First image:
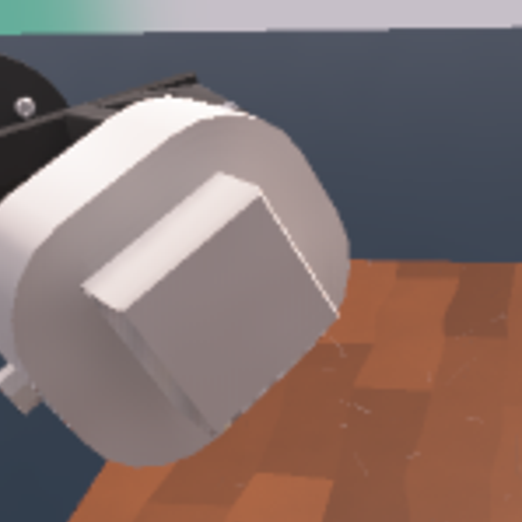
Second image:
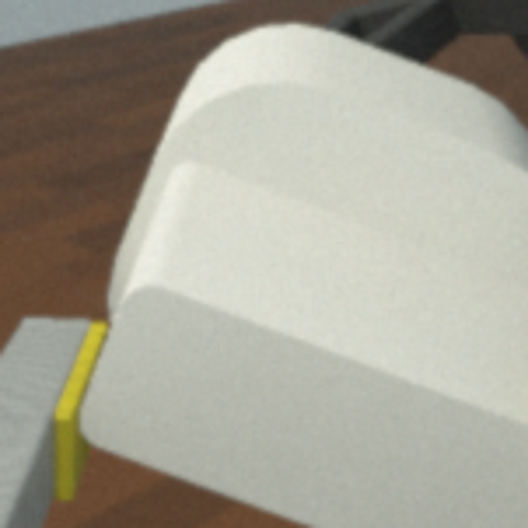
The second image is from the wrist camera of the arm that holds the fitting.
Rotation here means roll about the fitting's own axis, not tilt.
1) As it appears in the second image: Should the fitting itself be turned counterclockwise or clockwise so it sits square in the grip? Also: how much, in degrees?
20° counterclockwise
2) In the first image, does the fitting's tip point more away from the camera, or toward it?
Toward
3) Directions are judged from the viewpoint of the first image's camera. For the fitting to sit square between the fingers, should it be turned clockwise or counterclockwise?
Clockwise
